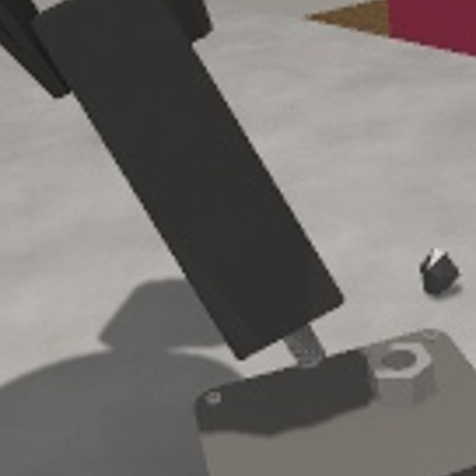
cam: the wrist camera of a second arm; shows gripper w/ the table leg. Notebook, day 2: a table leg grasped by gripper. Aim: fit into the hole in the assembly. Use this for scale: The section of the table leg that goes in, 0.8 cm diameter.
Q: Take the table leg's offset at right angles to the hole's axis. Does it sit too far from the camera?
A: Yes.

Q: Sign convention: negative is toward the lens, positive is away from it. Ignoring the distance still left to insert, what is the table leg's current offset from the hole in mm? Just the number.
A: 5

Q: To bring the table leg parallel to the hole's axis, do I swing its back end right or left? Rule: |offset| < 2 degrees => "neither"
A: right

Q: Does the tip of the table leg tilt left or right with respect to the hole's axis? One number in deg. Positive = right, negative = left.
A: 17
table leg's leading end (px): [312, 359]
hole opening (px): [399, 359]
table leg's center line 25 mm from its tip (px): [266, 282]
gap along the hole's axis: 1 mm
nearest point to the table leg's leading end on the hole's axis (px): [399, 356]
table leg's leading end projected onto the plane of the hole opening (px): [313, 362]
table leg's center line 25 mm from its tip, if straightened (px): [296, 275]
